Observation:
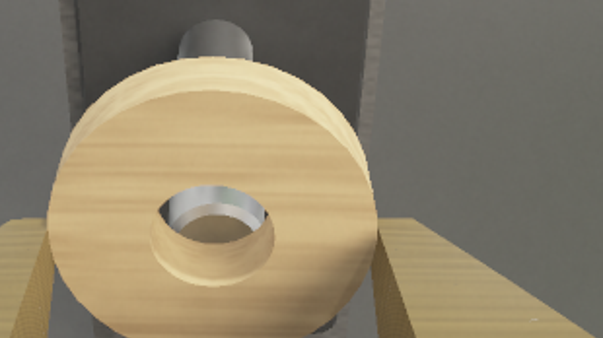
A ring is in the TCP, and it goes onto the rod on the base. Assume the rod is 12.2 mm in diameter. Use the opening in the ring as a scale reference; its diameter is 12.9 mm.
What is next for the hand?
Move the ring 12 mm farther from the camera. Then guide it straight on.
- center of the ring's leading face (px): (213, 196)
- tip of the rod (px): (216, 248)
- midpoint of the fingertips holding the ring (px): (212, 230)
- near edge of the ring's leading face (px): (213, 55)
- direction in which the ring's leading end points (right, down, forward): [0.02, -0.68, 0.73]
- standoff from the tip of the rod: 6 mm
